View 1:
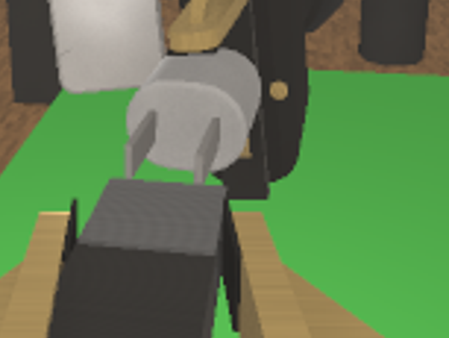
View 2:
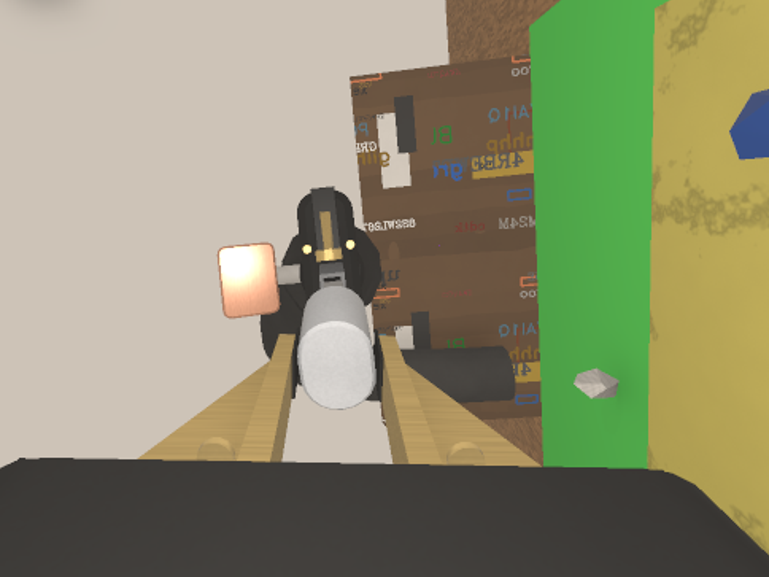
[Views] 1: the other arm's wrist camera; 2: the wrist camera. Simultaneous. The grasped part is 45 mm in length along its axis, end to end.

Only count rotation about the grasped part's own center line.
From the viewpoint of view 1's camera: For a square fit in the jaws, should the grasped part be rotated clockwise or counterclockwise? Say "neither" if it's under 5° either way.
counterclockwise
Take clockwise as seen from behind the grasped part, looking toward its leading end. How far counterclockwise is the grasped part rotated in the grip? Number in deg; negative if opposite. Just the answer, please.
+8
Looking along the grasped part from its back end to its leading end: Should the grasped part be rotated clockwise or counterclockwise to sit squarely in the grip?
clockwise
